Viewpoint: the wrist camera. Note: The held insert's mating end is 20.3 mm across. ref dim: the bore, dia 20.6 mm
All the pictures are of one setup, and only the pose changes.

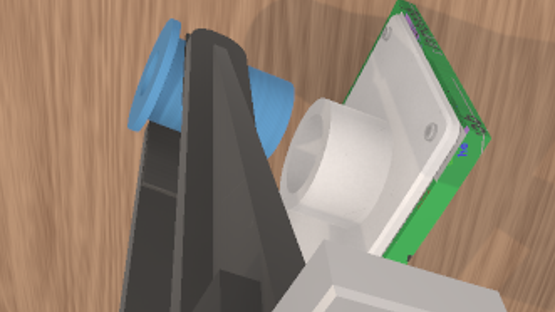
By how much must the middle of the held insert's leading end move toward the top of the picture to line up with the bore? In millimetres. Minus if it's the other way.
-5
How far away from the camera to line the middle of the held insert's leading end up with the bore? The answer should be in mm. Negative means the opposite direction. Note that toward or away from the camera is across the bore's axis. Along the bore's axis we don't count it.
2
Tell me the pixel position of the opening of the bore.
(304, 153)
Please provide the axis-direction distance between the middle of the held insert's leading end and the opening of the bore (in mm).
10

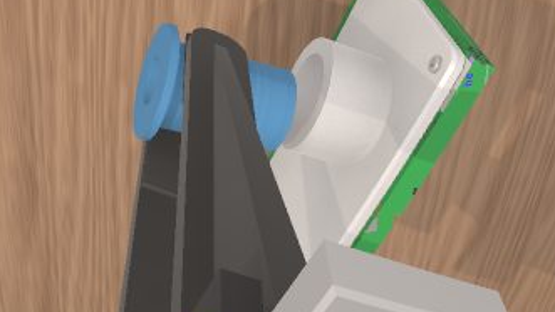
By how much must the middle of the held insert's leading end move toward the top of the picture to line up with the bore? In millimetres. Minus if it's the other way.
6
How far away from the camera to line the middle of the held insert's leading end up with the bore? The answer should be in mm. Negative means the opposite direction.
2
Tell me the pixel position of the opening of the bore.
(303, 92)
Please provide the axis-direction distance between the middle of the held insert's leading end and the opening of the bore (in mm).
6

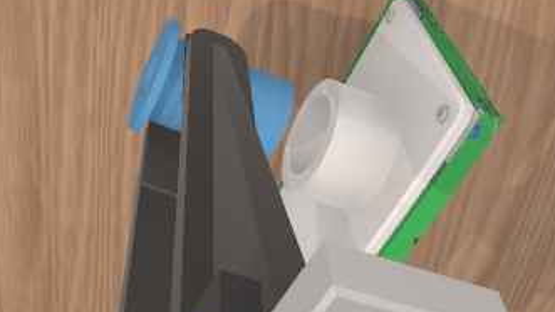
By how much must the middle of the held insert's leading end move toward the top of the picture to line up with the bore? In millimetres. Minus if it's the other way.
0
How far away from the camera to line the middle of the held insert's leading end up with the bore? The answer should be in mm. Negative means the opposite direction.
0
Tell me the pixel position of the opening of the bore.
(309, 134)
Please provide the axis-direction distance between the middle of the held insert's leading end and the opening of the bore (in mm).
9

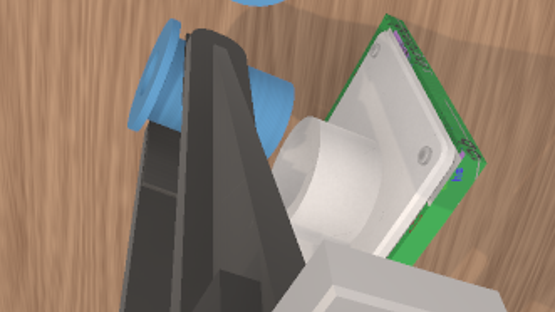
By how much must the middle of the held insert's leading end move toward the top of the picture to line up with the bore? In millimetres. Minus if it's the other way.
-10
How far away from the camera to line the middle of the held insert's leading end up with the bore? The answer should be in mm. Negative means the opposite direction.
-2
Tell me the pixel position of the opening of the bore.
(290, 172)
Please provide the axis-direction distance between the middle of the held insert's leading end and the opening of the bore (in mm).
8

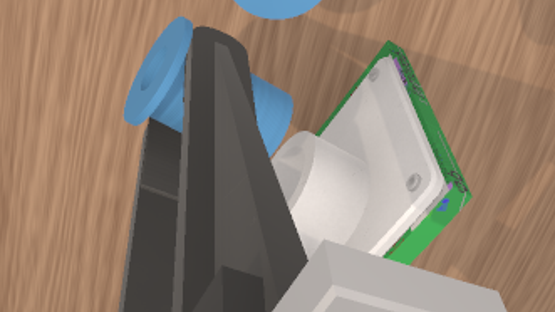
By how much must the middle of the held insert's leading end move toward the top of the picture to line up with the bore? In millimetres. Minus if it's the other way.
-10
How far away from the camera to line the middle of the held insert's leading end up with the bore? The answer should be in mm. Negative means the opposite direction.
1
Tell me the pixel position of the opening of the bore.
(280, 183)
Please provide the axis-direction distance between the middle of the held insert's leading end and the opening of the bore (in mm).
10

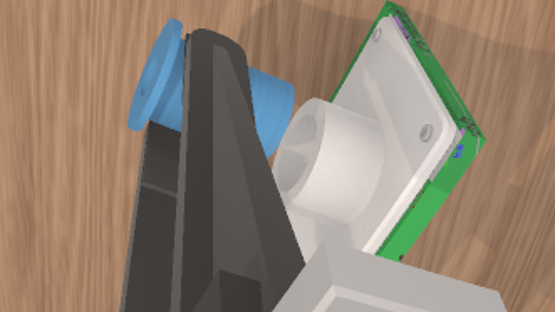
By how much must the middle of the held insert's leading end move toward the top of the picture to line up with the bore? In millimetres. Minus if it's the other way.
-5
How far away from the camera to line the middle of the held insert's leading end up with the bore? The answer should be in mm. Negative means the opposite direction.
3
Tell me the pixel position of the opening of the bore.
(296, 152)
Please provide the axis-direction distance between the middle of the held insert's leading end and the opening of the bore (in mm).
9

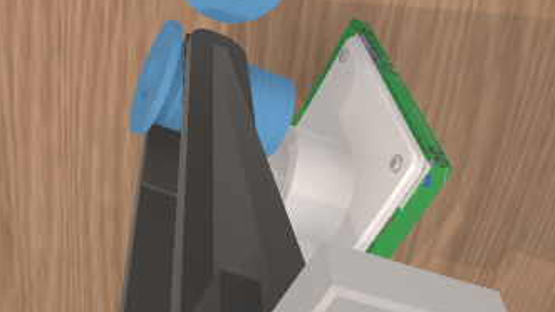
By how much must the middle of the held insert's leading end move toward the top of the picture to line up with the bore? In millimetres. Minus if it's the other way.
-14
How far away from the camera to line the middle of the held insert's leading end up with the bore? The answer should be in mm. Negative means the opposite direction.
9
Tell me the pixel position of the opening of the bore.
(269, 177)
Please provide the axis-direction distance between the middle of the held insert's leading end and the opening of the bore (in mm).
7

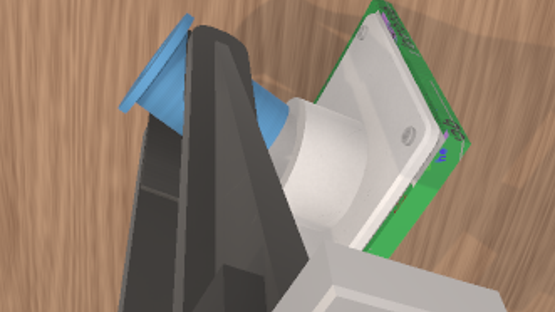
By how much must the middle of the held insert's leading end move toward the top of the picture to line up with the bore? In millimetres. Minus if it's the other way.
-2
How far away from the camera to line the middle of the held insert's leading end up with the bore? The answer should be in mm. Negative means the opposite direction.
1
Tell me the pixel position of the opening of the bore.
(276, 153)
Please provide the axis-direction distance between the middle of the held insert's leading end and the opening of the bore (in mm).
5
